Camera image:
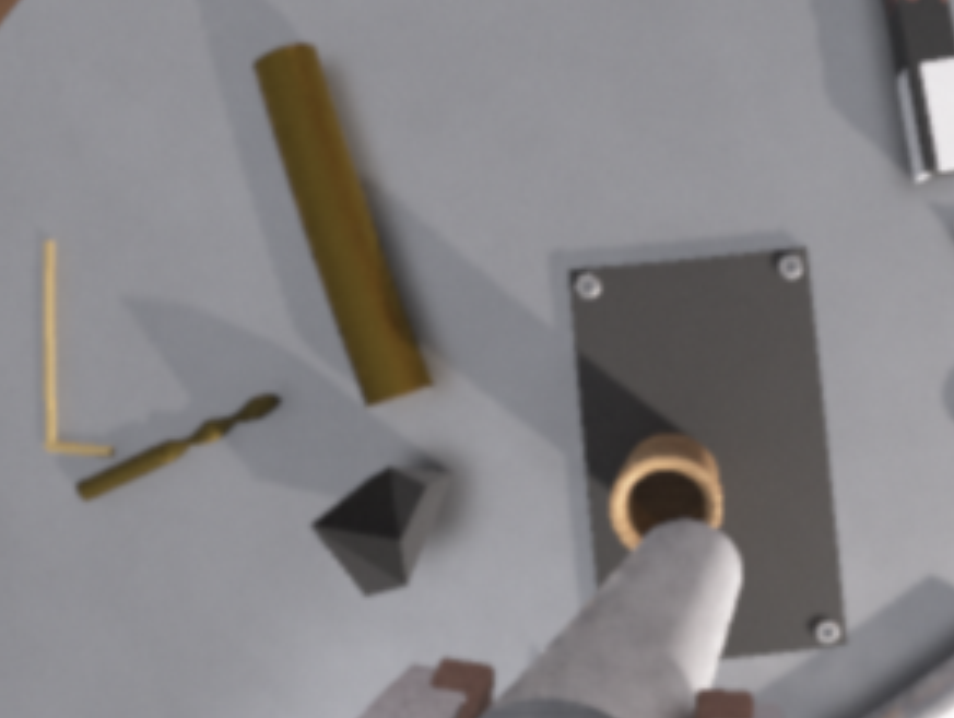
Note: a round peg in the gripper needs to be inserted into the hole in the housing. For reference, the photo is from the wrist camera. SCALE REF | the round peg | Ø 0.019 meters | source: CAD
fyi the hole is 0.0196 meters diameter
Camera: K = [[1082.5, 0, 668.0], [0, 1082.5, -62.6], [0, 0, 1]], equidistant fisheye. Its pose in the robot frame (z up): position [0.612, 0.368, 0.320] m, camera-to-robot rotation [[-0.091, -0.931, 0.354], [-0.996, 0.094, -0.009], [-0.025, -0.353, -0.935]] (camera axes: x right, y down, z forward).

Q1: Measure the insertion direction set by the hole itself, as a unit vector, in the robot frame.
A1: [0.00, 0.00, -1.00]
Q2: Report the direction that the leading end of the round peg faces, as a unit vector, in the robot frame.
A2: [-0.02, -0.10, -1.00]
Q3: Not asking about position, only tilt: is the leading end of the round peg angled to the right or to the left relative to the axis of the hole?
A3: right
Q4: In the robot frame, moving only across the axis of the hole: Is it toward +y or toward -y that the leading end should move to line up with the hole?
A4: +y
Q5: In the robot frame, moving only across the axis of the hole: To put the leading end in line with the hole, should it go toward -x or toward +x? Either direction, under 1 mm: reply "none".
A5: none
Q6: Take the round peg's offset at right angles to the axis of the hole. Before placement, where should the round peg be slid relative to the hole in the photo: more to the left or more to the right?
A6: It should be slid more to the left.
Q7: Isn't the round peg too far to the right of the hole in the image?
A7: Yes
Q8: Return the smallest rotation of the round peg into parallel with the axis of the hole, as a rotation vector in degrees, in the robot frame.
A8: [6, -1, 0]
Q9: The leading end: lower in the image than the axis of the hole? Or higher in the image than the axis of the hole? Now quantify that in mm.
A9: higher, 0.3 mm
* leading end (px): [685, 571]
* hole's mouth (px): [665, 508]
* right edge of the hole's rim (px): [707, 508]
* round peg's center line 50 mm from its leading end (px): [643, 647]
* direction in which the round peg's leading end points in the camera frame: [0.12, 0.36, 0.92]
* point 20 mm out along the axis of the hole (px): [662, 523]
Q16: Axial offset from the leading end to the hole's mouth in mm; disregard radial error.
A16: Unclear from nearly end-on: about 65 to 93 mm. A side view would settle it.
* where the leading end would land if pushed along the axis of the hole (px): [688, 507]
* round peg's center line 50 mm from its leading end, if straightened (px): [682, 653]
